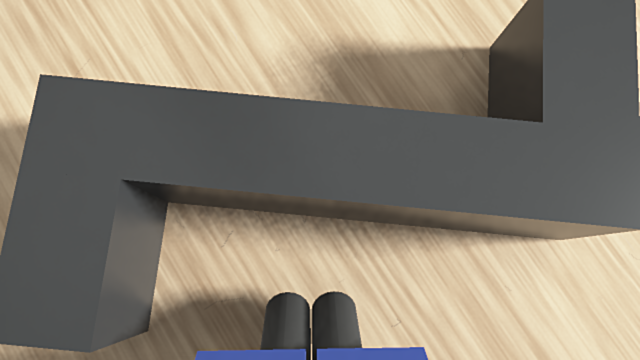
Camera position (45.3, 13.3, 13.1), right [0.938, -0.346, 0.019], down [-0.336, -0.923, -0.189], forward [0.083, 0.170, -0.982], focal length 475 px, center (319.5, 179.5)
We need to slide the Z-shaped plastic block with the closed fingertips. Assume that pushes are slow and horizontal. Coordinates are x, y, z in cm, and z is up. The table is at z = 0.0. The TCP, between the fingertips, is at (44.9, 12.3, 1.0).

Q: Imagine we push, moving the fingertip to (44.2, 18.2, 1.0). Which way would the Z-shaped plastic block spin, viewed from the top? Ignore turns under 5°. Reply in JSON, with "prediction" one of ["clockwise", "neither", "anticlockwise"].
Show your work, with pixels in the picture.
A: The push goes from (311, 318) to (208, 110).
In the picture, it goes mostly up.
The center of mass is at (332, 167). Projected to the push's height, it's at (331, 173).
The push's line passes left of the center of mass.
Pushing up, left of the center of mass, turns it clockwise.
Answer: {"prediction": "clockwise"}
